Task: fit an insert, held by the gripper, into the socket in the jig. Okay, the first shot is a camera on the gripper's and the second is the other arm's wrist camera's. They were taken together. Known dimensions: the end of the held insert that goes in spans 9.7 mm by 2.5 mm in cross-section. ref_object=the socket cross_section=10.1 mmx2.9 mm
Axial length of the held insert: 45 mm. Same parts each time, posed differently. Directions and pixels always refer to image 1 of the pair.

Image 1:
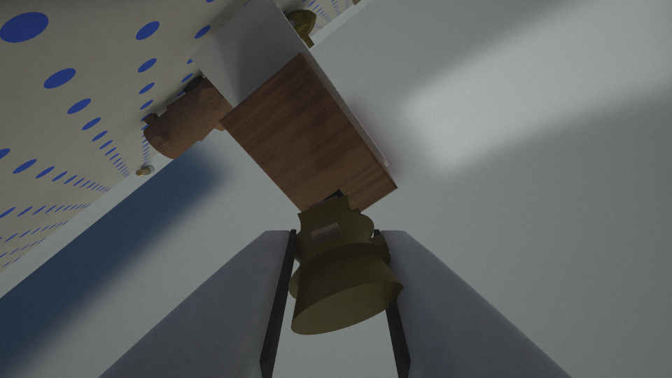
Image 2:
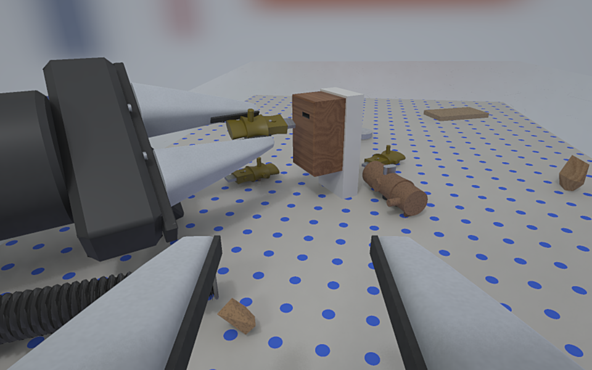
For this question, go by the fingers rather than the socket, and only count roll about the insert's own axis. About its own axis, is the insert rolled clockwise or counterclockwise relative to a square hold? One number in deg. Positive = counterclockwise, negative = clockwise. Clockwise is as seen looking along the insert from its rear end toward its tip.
19.8

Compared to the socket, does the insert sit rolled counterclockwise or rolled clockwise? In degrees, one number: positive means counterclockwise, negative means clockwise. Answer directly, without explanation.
-17.0

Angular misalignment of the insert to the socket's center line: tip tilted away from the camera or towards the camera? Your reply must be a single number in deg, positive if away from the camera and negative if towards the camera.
3.1

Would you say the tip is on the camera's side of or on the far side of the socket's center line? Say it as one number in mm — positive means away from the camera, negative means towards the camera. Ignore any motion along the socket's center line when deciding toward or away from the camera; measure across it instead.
-3.8
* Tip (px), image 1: (324, 203)
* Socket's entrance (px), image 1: (329, 200)
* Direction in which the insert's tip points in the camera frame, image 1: [-0.12, -0.36, 0.93]
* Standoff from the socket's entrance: 9.7 mm

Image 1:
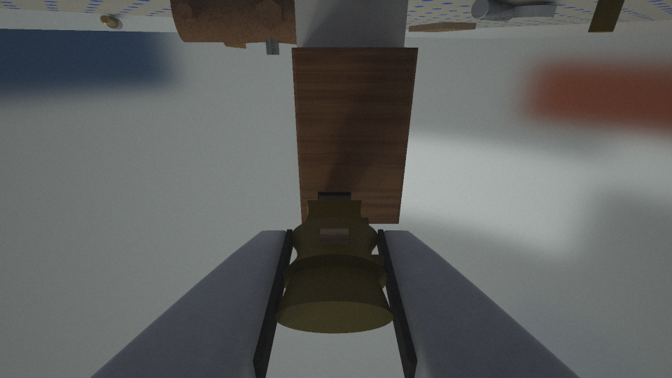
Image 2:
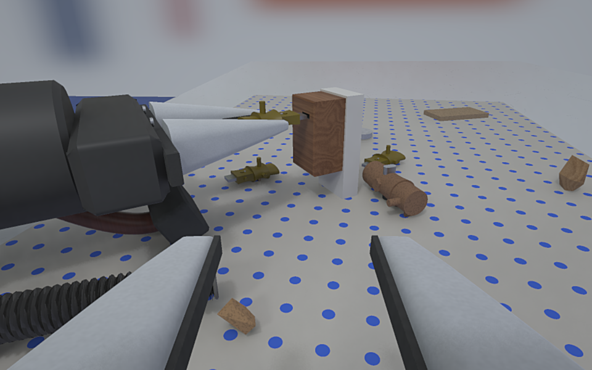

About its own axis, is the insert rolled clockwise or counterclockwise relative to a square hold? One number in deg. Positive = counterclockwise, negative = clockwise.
0.0

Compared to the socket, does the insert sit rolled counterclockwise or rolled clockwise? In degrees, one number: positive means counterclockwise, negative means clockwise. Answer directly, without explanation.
0.0

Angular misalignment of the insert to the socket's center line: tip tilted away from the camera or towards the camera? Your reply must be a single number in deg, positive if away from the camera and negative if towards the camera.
0.0

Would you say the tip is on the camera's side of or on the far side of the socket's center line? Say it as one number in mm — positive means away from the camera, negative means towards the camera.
0.0
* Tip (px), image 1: (334, 198)
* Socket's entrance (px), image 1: (334, 196)
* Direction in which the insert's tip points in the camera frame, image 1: [0.00, -0.44, 0.90]
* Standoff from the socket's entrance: 1.7 mm

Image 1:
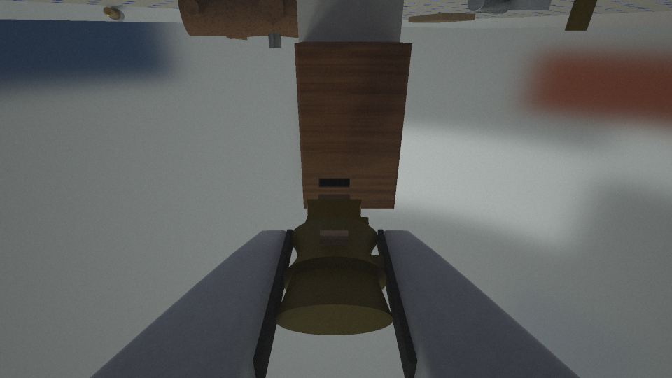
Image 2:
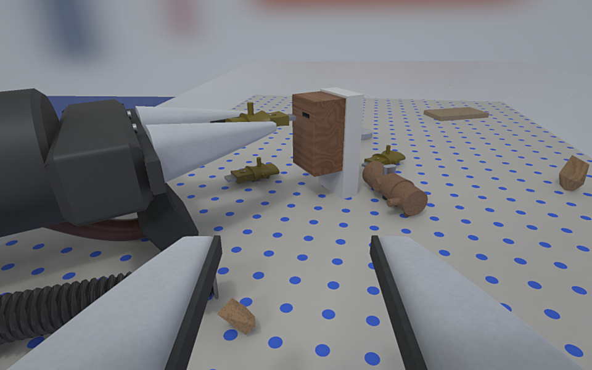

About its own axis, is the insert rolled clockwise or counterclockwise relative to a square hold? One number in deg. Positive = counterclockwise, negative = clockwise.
0.0

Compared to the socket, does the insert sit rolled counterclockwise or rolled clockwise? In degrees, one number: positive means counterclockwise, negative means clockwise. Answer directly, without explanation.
0.0

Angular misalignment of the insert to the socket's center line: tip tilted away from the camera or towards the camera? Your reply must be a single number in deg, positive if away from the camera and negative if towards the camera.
0.0

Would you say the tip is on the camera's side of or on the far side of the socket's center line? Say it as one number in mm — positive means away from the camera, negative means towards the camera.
0.2
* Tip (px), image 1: (334, 197)
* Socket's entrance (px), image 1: (334, 182)
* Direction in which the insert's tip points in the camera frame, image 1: [0.00, -0.46, 0.89]
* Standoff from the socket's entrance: 10.0 mm

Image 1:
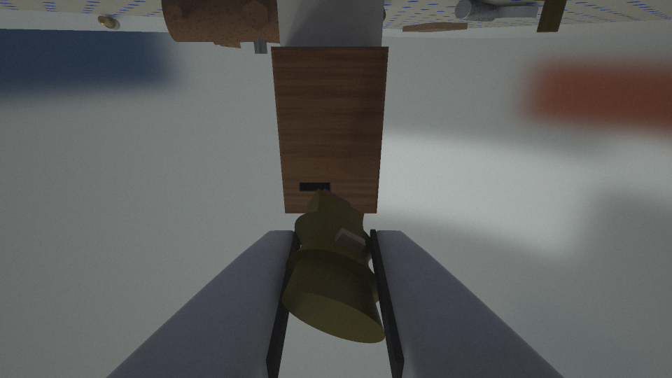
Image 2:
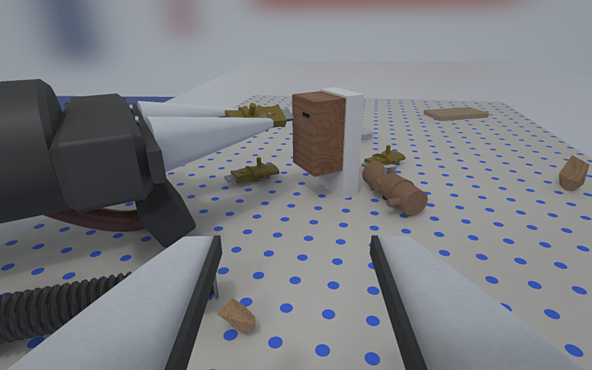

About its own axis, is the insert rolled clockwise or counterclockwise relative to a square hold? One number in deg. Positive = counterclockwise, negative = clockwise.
-31.9

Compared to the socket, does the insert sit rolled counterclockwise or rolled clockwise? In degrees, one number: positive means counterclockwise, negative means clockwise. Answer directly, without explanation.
-31.9

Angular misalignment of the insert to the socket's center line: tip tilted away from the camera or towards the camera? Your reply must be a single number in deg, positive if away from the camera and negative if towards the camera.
-0.7
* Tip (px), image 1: (335, 198)
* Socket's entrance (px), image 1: (315, 186)
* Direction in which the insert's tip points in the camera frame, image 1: [0.00, -0.45, 0.89]
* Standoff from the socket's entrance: 8.2 mm
